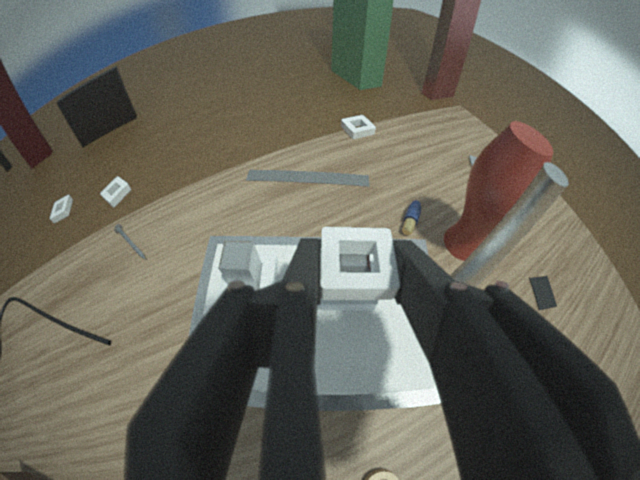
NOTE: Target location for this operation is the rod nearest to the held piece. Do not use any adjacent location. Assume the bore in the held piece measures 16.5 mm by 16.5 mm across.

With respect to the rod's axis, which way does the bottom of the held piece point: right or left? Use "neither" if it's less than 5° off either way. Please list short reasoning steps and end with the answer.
Bottom at (356, 269)
10 mm back along its center line: (358, 256)
If it were straight, that would be at (359, 258)
The difference has a component of 0.6 px left
At about 2.43 px/mm, that's 0.6 / 2.43 = 0.2 mm
Its rear end leans asin(0.2 / 10) = 1° that way, so its bottom points right
Final answer: neither

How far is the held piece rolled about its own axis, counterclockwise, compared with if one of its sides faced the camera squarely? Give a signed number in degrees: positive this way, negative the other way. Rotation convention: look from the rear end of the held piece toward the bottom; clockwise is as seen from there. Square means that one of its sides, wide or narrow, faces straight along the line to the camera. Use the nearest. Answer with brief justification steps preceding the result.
Across its bottom, its midline runs from (321, 268) to (389, 269)
Square to the camera, that would run from (322, 262) to (390, 276)
So it's rolled about 13° counterclockwise
Final answer: +13

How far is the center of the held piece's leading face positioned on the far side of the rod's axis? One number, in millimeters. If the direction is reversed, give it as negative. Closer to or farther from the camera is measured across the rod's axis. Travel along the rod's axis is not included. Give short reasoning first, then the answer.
Bottom at (356, 269), rod at (354, 254)
Gap along the axis ≈ 1.8 mm
Pushed straight on, it lands at (355, 271)
Its miss has a component of 15.5 px to the near side
Scale that way ≈ 1.93 px/mm
Offset = 15.5 / 1.93 = 8.0 mm
Final answer: -8.0

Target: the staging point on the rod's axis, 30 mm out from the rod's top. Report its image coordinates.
(362, 214)

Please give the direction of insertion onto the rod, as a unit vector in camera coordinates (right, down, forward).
[-0.01, 0.52, 0.85]
